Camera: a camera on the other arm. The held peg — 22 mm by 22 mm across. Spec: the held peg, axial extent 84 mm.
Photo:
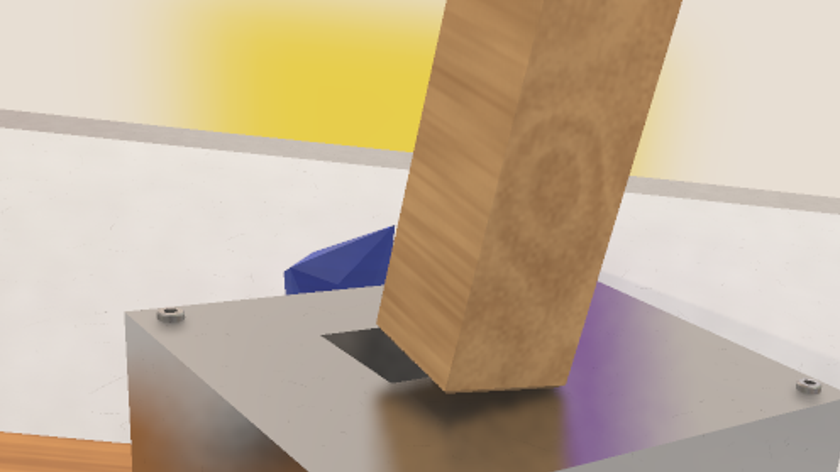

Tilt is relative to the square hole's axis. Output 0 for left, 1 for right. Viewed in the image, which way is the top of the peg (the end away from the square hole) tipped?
1
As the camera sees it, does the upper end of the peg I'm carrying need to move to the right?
No
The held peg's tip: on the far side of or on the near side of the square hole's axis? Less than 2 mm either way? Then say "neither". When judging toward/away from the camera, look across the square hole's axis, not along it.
near side
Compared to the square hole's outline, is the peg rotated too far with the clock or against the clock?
with
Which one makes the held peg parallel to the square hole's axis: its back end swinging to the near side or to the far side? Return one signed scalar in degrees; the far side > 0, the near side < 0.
4
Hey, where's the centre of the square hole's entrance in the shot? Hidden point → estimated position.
[417, 349]
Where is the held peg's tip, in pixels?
[469, 359]
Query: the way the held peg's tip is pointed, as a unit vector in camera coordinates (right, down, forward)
[-0.29, 0.87, 0.41]
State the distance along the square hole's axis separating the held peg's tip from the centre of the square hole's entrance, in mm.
2.5
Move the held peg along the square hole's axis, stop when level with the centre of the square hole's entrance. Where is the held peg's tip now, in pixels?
[468, 374]
